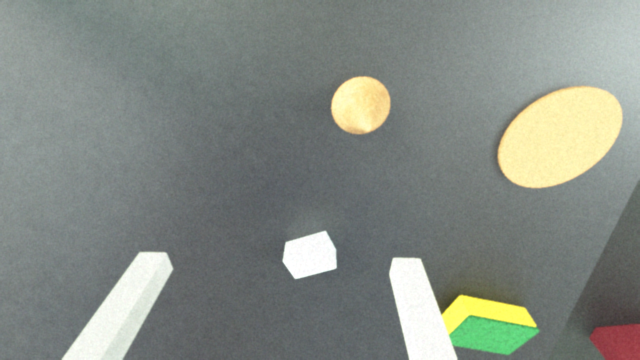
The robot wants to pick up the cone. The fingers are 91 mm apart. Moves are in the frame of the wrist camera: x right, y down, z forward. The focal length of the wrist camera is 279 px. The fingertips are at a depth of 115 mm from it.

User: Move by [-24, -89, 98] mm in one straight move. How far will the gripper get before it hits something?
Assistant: All the way

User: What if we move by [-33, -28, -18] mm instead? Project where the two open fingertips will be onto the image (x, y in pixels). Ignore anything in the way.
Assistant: [48, 192] and [310, 198]

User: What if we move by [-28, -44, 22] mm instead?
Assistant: [138, 156] and [323, 160]
